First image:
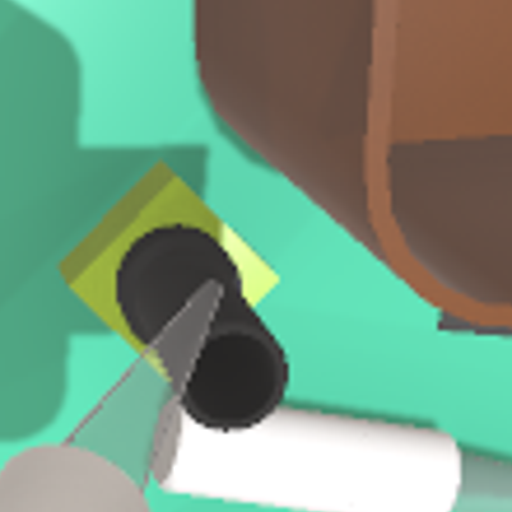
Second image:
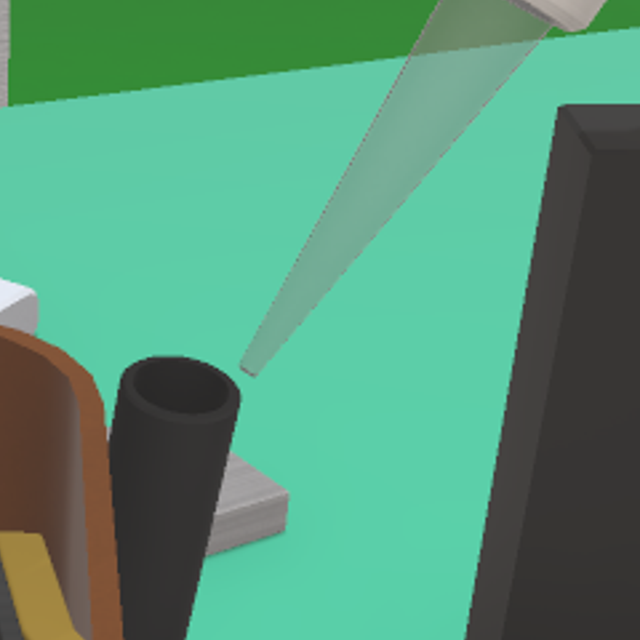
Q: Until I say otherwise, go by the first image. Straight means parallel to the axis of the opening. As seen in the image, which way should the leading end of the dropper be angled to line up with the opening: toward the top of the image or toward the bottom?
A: bottom
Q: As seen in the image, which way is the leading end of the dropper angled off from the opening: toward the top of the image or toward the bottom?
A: top
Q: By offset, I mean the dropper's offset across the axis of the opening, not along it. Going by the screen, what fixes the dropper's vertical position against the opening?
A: Bring it lower
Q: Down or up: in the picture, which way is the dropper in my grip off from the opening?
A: up
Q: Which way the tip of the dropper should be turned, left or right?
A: It should be turned to the left.
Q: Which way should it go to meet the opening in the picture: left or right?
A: Right
